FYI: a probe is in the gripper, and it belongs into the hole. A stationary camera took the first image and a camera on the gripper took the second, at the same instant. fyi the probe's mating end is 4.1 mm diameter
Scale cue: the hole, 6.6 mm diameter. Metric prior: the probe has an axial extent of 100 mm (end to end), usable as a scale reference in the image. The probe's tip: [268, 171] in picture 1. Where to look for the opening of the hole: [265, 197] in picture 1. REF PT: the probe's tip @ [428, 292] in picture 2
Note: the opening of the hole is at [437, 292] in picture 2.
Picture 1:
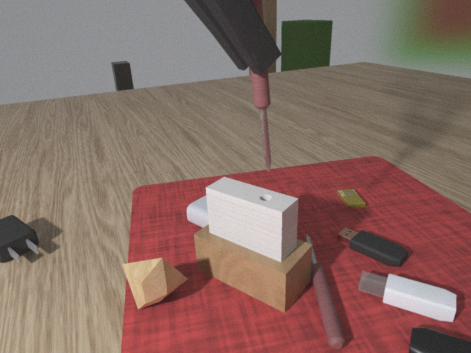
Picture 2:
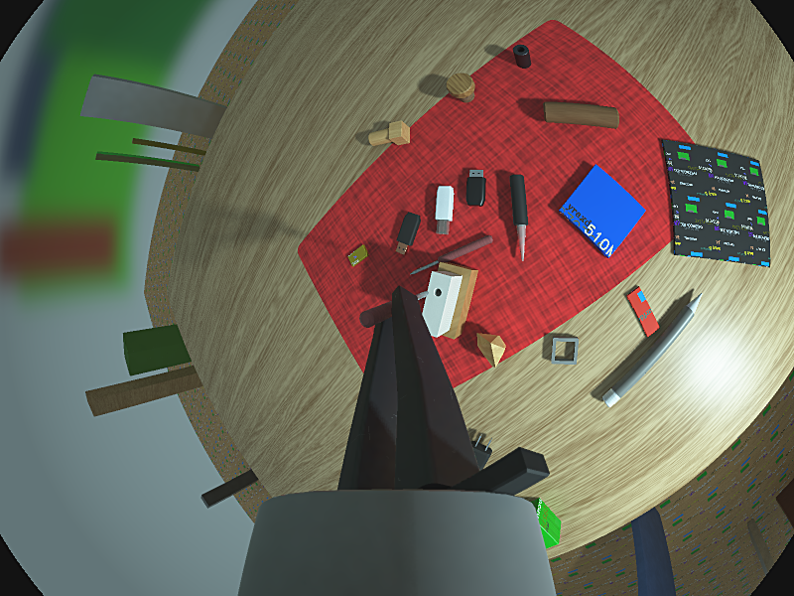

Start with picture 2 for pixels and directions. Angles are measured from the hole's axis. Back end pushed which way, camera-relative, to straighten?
Away from the camera.
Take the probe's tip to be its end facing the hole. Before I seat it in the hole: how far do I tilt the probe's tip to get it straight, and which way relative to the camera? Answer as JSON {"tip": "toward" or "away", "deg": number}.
{"tip": "toward", "deg": 3}
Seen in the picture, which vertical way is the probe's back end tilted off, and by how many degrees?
Down, 4°
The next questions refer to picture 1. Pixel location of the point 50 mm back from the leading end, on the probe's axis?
[260, 84]
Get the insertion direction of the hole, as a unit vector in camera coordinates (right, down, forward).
[0.04, 0.90, 0.43]
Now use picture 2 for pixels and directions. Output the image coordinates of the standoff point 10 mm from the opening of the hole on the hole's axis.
[433, 293]
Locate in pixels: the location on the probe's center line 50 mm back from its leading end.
[404, 302]
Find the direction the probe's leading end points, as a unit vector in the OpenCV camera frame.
[0.42, -0.16, 0.90]
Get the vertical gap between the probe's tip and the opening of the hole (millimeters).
16 mm
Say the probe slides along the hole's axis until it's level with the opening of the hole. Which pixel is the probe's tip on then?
[435, 290]
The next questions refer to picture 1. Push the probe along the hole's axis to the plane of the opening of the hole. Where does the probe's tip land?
[268, 196]
